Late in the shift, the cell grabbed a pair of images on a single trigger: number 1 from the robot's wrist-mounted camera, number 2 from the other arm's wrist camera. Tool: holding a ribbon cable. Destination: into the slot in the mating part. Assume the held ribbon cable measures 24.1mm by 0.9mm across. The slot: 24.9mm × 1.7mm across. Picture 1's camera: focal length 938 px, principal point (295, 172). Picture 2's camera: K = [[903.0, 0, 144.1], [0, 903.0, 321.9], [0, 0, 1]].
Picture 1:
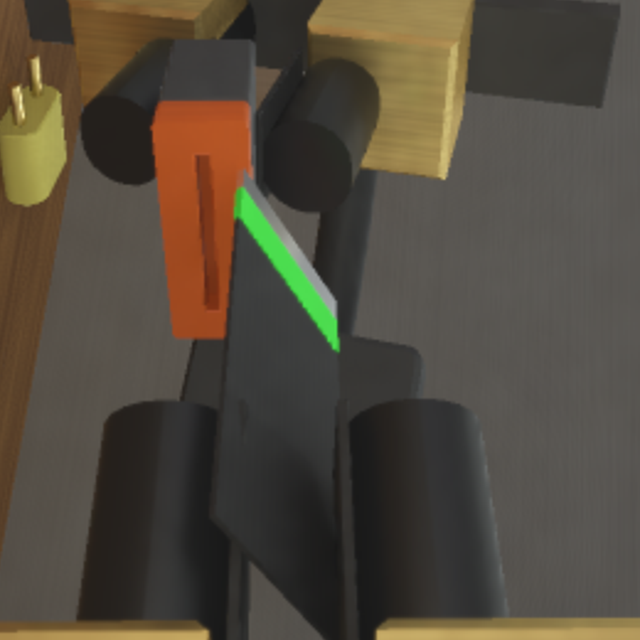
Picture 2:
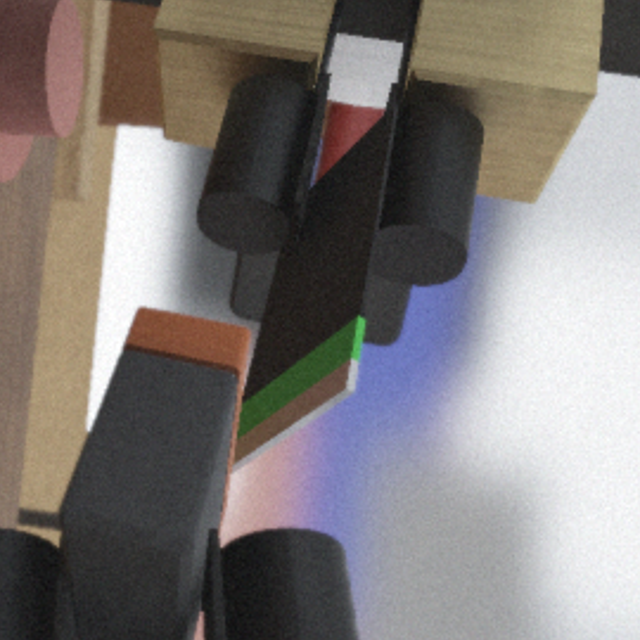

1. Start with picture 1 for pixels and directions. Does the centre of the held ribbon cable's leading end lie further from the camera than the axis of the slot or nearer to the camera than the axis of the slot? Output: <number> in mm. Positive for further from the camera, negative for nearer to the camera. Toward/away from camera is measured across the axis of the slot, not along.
-1.1
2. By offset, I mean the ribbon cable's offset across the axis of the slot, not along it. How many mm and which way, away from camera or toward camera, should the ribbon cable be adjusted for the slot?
1.1 mm away from the camera.
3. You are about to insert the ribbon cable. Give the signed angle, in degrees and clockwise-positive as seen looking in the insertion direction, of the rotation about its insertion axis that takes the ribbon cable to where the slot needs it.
+29°
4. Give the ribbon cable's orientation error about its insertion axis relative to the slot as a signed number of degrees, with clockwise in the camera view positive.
-29°
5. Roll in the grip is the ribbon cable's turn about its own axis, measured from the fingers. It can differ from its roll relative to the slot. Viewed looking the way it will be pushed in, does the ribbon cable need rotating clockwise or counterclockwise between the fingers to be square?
clockwise
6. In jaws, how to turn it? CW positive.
+29°
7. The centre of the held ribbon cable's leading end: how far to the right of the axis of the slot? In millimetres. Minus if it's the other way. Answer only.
10.4
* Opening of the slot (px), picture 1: (207, 238)
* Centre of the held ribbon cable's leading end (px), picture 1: (288, 239)
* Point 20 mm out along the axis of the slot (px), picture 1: (194, 346)
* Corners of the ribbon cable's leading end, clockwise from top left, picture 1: (238, 172), (244, 168), (335, 300), (329, 302)
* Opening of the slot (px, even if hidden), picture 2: (186, 419)
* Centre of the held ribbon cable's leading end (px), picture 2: (281, 437)
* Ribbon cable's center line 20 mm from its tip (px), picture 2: (309, 306)
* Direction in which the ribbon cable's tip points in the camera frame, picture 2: [-0.27, 0.73, -0.63]
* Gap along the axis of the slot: 0.7 mm
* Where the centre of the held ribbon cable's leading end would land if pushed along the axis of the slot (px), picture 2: (279, 442)
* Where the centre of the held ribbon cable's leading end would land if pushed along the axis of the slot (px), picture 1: (288, 235)
